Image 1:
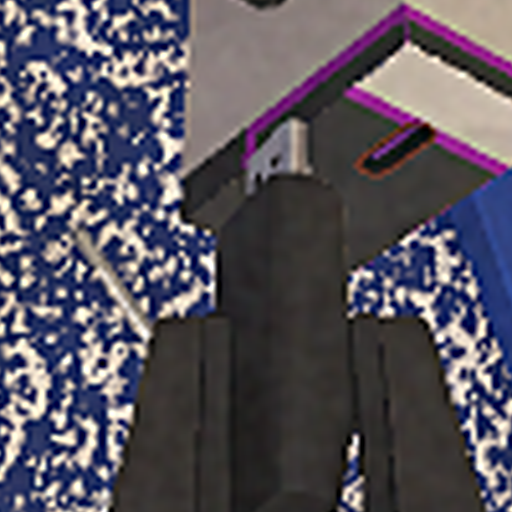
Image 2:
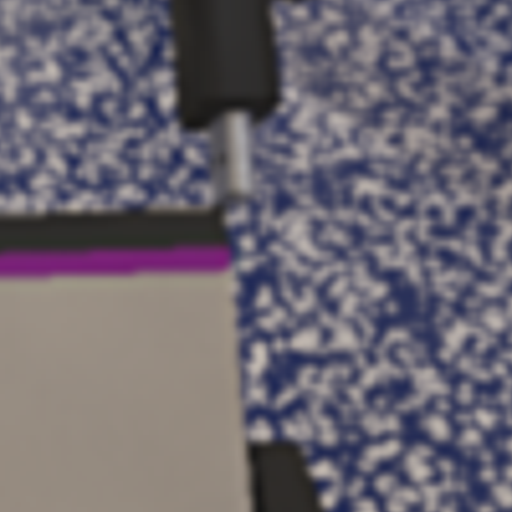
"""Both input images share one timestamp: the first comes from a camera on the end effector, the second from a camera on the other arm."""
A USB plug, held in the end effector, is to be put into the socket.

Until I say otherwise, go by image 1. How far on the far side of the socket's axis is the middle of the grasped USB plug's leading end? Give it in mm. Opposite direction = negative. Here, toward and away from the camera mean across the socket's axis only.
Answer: -4.7

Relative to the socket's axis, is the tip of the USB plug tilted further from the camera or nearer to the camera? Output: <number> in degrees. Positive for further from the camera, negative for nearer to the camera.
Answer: 0

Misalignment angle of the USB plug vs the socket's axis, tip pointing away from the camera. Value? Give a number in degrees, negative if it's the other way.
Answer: 0

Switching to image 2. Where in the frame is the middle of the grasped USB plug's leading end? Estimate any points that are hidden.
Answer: (235, 202)

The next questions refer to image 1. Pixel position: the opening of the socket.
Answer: (396, 149)

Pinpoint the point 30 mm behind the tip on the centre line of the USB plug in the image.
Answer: (284, 497)

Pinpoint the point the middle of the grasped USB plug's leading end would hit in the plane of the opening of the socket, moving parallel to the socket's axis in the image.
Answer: (277, 122)

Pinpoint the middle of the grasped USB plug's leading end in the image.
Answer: (277, 143)

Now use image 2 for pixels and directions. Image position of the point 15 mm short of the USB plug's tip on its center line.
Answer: (221, 29)

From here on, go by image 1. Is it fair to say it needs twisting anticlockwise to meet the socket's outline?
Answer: No

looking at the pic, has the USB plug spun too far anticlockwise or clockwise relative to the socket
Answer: anticlockwise

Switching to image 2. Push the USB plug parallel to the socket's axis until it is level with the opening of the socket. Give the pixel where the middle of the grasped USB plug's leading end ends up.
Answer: (237, 230)

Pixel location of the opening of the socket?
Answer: (102, 228)

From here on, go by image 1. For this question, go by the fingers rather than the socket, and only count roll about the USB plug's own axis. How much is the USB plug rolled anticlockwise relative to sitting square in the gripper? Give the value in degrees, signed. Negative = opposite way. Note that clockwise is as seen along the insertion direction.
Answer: -31

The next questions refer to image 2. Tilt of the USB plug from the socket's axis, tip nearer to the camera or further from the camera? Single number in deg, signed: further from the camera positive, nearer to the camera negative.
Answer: 0
